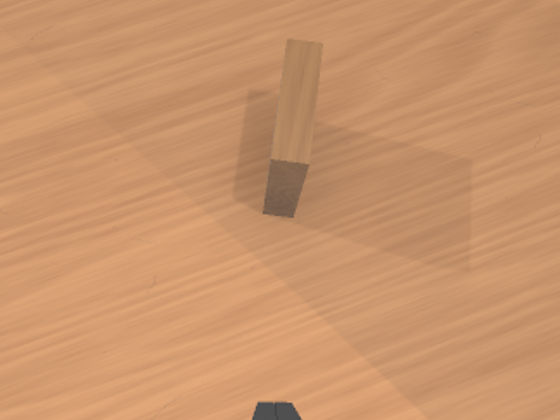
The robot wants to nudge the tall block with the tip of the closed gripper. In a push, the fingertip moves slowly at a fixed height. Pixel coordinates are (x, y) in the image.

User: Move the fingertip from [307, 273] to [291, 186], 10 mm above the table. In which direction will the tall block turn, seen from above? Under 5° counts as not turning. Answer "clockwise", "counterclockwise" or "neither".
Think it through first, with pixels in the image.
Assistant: In the image, it goes mostly up.
The center of mass is at [290, 135]. Projected to the push's height, it's at [285, 158].
The push's line passes through the center of mass.
Pushing up, through the center of mass, slides it with almost no turn.
Answer: neither
